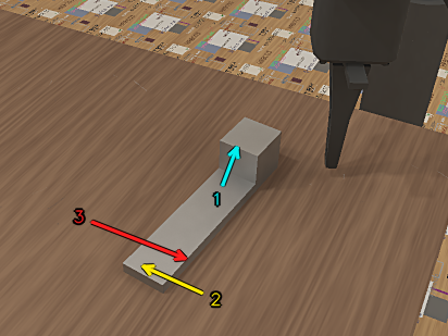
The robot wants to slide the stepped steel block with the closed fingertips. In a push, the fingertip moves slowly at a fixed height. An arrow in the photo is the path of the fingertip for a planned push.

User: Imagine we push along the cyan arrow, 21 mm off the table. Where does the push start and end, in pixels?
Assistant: From (222, 184) to (236, 147)

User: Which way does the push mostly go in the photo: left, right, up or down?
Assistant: up

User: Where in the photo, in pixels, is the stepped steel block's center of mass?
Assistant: (226, 183)

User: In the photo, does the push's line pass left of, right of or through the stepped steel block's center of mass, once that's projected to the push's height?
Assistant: Through it

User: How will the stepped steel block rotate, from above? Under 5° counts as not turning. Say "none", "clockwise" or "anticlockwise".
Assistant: none
